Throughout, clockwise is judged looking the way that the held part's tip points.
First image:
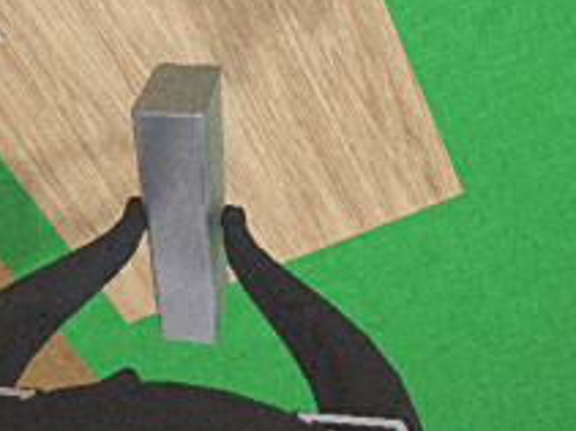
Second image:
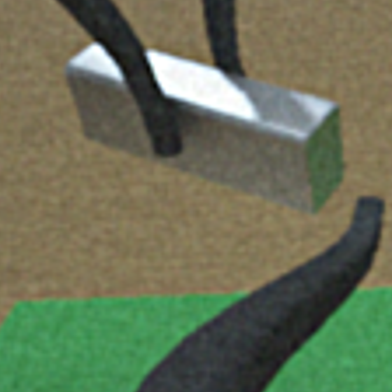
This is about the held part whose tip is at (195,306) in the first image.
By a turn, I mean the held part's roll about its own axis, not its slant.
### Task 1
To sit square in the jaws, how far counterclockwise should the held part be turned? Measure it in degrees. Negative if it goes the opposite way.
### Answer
8
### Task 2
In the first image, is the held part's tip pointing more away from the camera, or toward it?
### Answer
away
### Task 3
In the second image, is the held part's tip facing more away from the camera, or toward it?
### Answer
toward
